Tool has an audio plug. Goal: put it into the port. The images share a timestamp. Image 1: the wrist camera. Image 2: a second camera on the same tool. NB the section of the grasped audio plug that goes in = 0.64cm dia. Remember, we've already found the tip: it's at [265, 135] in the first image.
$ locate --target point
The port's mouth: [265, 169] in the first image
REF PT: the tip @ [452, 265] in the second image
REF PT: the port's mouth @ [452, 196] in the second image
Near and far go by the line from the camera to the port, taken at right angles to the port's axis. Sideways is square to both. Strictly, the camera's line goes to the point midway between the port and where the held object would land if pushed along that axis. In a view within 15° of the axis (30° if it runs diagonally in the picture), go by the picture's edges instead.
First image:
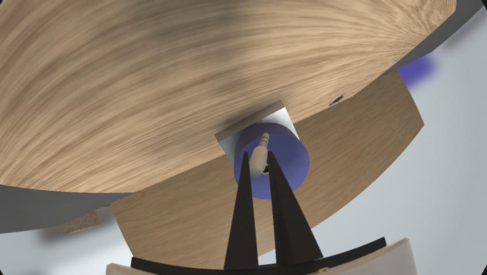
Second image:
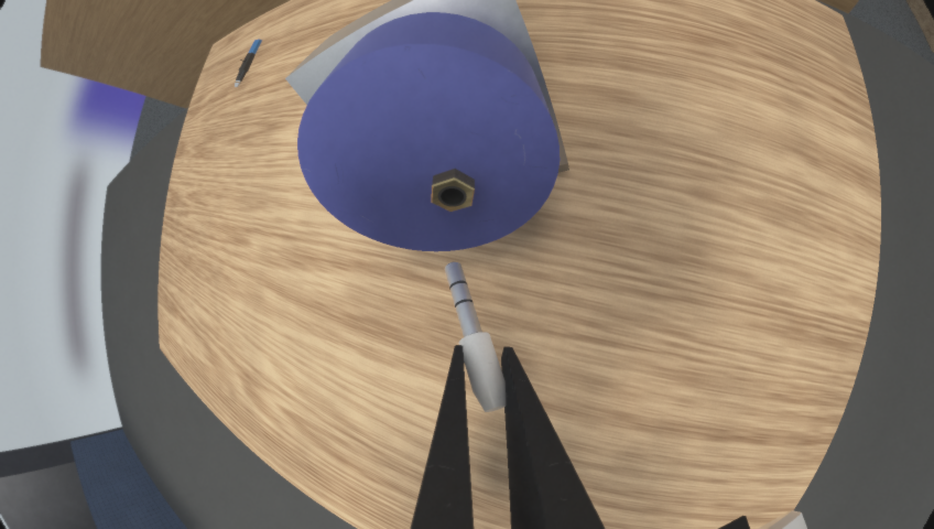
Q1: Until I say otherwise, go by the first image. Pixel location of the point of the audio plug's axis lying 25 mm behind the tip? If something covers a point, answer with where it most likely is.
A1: [261, 149]
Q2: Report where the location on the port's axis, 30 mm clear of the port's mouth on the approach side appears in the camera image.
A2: [271, 189]
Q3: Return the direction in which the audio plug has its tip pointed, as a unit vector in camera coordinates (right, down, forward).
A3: [0.23, -0.40, 0.89]
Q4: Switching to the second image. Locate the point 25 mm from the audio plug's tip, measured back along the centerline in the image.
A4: [470, 325]
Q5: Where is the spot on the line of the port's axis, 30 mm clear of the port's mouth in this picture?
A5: [447, 287]
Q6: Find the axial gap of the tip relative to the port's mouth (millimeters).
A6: 1.0
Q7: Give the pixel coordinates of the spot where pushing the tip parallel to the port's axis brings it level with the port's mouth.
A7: [452, 263]
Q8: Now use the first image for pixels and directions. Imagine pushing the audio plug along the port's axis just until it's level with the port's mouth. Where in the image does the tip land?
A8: [265, 135]
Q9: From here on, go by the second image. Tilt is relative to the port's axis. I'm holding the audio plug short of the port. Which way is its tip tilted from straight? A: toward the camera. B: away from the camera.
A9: B
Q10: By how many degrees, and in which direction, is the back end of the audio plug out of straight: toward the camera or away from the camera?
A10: 1.7°, toward the camera
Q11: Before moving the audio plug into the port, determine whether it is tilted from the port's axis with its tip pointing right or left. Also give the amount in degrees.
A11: 15.7° left
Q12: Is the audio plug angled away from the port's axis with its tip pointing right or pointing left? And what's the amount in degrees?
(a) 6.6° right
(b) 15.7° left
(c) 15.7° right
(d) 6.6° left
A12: b
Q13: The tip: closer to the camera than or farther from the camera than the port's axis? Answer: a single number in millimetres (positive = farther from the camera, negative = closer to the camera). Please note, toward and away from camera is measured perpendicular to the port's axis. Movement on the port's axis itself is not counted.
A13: 34.1
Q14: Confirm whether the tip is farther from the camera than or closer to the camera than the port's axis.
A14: farther
